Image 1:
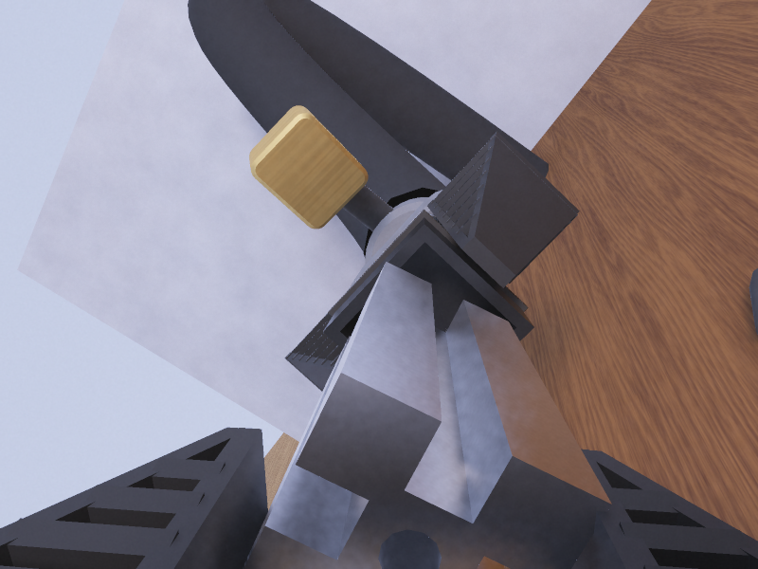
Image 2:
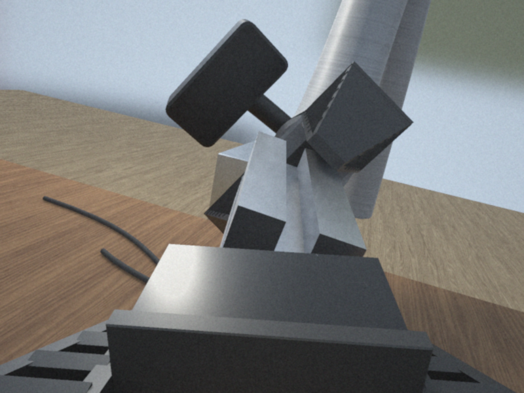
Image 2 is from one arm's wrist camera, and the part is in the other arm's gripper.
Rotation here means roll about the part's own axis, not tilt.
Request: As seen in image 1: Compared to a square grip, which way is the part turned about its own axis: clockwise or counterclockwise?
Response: clockwise

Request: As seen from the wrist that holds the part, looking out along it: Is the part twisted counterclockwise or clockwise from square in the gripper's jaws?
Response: clockwise

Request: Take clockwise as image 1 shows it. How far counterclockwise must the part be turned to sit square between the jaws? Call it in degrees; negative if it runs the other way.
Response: 24

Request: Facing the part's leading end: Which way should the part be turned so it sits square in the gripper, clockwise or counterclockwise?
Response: clockwise
